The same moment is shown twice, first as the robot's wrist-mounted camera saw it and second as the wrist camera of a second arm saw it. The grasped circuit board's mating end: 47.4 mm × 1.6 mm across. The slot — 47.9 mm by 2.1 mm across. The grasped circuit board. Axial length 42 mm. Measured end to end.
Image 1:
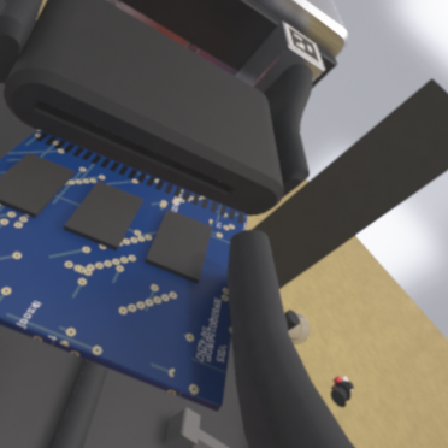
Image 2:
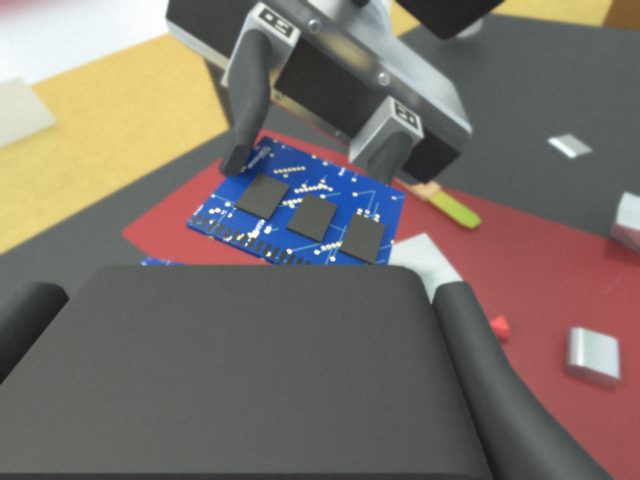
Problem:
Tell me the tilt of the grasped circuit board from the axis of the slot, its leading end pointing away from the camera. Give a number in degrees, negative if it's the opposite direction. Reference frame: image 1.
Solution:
16

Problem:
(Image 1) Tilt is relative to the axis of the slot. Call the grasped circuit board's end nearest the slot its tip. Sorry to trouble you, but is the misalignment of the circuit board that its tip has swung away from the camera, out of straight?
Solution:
Yes

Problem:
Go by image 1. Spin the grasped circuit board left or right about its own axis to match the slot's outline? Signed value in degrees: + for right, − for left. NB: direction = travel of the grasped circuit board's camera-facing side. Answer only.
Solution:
15

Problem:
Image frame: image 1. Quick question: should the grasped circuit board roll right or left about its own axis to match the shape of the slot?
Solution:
Right

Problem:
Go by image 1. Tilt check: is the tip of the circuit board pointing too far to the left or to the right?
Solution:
right

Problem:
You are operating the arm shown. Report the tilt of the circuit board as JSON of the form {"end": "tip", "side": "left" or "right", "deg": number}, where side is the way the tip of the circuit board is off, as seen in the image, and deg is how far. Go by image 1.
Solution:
{"end": "tip", "side": "right", "deg": 13}

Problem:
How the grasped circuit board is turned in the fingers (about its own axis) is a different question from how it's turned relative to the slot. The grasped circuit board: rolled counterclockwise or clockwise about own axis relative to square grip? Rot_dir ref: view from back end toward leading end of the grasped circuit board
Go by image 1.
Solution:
Clockwise
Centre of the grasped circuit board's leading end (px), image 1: (142, 175)
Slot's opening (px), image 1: (144, 153)
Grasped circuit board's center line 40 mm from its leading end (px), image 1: (53, 324)
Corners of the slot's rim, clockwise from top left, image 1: (38, 102), (233, 189), (228, 193), (35, 109)
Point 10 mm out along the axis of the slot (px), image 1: (140, 187)
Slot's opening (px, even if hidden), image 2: (277, 286)
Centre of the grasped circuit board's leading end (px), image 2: (279, 265)
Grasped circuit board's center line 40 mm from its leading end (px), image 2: (331, 169)
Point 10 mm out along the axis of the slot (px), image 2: (281, 256)
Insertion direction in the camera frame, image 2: [0.00, 0.60, -0.80]
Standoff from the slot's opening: 6.5 mm
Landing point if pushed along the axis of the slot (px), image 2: (276, 286)
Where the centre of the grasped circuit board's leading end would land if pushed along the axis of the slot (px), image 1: (144, 153)
